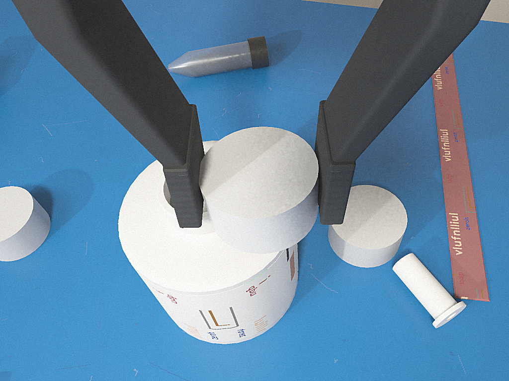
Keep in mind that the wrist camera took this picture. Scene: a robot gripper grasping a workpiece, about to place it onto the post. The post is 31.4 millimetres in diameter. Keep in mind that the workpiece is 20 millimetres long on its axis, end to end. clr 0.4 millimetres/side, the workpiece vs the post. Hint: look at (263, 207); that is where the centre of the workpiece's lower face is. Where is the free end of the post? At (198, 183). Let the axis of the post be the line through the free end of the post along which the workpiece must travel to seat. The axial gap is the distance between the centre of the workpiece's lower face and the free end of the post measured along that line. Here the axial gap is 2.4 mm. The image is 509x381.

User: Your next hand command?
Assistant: Swing the workpiece's top 3° toward the viewer, pivoting on its leading end. Move the workpiece 2.03 cm to the left and 1.83 cm away from the viewer. Then push it straight on.
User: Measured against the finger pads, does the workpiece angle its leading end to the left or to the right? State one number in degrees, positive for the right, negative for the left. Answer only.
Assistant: 4
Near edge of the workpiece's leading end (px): (277, 252)
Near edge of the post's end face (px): (204, 217)
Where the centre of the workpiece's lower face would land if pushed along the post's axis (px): (264, 210)
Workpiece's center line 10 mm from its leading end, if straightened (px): (261, 190)
